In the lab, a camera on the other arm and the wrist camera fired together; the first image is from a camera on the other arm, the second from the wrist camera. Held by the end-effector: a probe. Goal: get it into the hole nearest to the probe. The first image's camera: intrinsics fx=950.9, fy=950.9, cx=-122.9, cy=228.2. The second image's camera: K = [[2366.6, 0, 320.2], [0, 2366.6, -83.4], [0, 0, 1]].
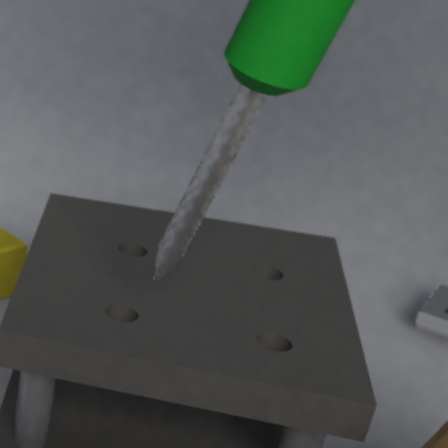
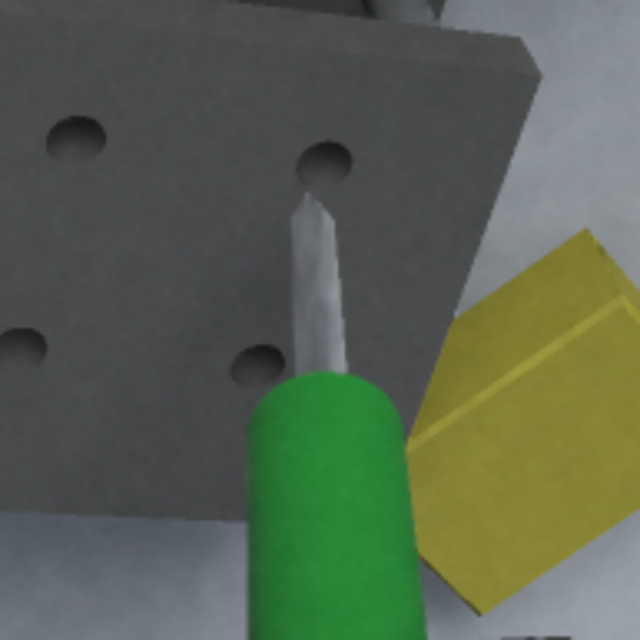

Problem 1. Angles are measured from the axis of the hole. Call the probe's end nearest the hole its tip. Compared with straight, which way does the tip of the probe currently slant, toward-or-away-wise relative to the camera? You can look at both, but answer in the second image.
Away from the camera
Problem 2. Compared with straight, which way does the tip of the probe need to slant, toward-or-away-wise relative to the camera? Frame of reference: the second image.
Toward the camera
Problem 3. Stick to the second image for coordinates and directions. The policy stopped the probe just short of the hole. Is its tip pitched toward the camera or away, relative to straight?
Its tip is pitched away from the camera.
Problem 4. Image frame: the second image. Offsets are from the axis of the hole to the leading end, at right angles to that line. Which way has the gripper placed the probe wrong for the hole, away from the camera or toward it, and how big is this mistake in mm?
Toward the camera, 3 mm.
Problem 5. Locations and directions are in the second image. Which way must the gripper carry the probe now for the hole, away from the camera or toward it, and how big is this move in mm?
Away from the camera, 3 mm.
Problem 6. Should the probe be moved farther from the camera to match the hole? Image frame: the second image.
Yes
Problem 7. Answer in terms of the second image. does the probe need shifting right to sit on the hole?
yes
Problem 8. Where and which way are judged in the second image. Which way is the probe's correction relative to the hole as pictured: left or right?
Right
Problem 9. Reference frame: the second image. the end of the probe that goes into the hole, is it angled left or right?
right
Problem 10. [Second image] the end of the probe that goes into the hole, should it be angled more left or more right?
left
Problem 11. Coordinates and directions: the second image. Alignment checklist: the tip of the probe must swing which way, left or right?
left
